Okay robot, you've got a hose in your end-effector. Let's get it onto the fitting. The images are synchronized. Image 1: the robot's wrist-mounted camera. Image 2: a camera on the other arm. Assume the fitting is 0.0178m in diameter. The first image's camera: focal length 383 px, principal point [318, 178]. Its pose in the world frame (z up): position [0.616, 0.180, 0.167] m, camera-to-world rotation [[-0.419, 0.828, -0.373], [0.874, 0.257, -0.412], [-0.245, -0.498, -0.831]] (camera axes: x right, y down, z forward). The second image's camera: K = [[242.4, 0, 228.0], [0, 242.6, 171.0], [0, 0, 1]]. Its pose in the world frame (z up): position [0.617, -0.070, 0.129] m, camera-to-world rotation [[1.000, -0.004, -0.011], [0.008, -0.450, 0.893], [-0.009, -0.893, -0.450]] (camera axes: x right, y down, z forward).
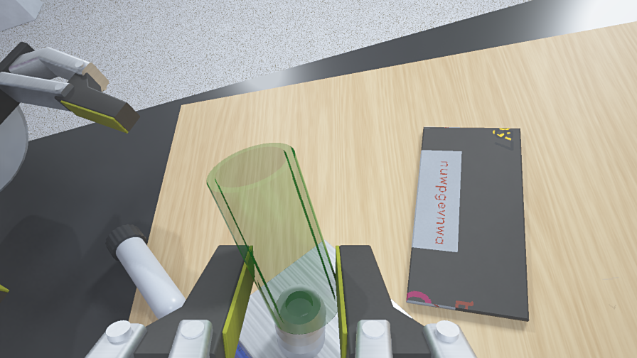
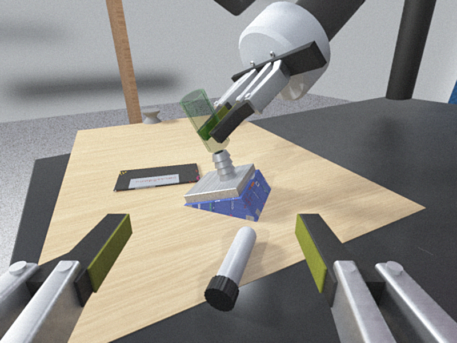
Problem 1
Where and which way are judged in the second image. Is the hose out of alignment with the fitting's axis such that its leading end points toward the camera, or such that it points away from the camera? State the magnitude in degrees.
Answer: Away, 19 degrees
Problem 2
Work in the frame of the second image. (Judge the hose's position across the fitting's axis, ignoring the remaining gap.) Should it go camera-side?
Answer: Yes.
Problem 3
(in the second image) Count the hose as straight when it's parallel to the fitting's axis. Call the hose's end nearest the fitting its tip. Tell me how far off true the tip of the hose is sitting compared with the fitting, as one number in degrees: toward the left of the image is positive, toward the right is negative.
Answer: -8°
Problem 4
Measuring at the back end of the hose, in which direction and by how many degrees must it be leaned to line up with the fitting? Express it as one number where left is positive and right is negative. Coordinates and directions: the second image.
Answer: -8°
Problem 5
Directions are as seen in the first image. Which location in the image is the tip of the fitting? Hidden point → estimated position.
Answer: [299, 303]
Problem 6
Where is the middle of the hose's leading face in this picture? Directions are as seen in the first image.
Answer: [306, 302]
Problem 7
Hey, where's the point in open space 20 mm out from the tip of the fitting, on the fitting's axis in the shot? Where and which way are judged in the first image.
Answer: [297, 270]
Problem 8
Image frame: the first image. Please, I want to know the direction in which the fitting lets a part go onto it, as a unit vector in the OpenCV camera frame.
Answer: [-0.01, 0.70, 0.71]
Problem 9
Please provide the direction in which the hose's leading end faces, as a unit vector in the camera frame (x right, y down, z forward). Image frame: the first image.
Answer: [0.25, 0.82, 0.51]
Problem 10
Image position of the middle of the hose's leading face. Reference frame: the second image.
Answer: [218, 144]
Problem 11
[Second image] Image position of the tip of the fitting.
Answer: [219, 152]
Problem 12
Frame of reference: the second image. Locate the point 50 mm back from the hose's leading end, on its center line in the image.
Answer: [191, 96]
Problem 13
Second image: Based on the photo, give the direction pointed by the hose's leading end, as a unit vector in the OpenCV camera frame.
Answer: [0.40, 0.70, 0.60]
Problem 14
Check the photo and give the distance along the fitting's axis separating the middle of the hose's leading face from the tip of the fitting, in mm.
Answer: 6 mm
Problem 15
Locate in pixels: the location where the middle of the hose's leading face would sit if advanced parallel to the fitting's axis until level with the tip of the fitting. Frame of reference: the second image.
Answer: [220, 150]
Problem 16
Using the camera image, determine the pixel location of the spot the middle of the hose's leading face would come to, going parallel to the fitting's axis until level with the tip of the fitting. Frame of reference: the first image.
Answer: [306, 311]
